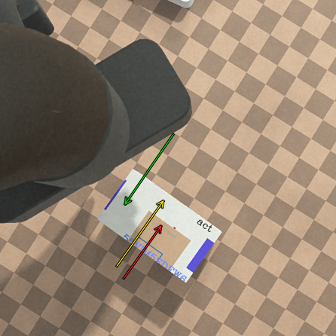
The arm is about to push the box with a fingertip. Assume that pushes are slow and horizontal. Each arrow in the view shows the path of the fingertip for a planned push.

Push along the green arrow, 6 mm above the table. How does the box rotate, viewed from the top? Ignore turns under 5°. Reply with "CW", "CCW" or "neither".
CCW
